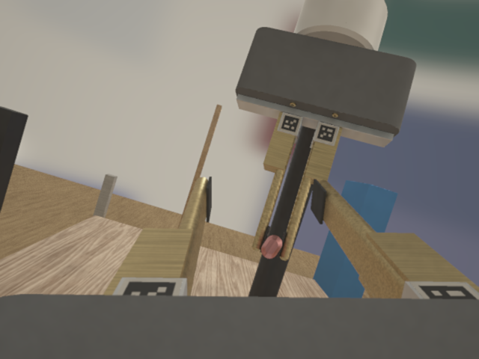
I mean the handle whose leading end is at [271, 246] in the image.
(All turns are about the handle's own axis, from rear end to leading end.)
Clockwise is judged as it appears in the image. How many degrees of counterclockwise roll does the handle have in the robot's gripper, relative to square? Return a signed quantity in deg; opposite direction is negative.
-17
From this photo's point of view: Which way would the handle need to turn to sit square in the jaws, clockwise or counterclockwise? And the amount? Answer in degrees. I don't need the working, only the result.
counterclockwise, 17°
